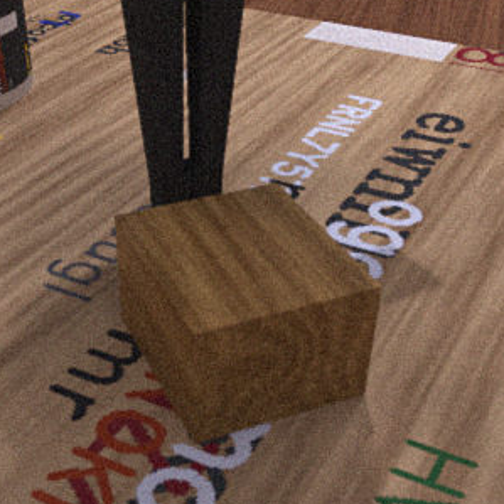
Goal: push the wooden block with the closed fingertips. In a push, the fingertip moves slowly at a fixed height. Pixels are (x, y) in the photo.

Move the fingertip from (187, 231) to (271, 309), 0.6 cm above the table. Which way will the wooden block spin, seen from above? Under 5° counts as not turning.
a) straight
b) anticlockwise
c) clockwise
c
